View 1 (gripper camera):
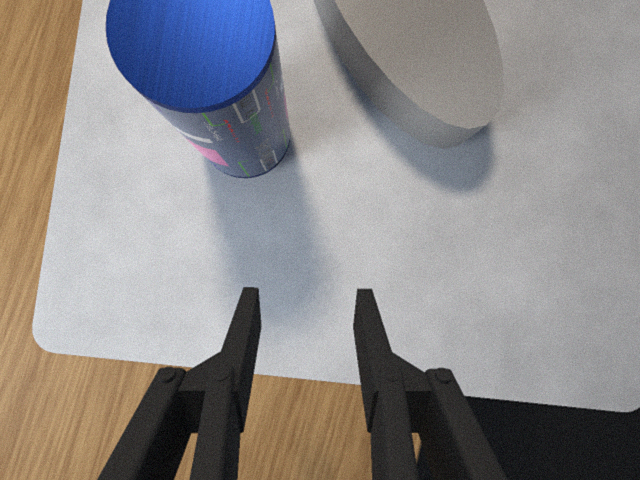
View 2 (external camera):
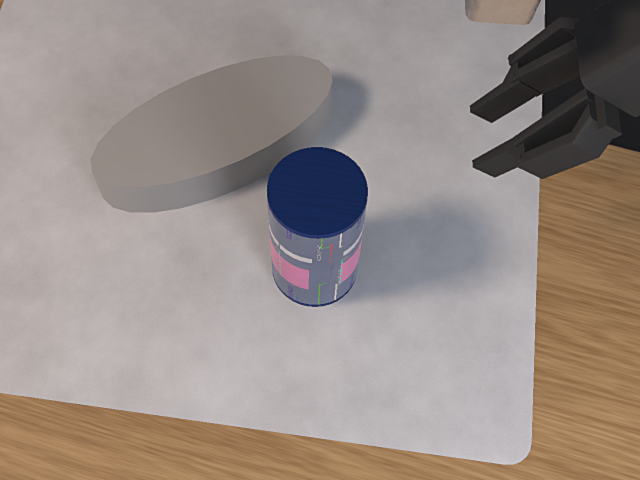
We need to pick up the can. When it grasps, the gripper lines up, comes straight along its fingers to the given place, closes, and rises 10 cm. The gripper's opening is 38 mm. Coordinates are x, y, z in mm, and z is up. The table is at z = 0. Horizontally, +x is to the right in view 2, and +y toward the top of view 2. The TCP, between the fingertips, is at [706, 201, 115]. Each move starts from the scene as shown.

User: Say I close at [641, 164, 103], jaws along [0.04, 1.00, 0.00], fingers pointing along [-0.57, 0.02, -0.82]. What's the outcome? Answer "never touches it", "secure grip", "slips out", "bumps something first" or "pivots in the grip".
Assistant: never touches it

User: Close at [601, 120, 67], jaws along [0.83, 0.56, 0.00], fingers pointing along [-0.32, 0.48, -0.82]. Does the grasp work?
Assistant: No

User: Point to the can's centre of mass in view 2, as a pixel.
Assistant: [315, 232]

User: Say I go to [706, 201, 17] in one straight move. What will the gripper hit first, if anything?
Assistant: Nothing

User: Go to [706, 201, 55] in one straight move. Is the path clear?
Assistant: Yes

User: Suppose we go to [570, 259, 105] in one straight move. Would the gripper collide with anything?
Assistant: No
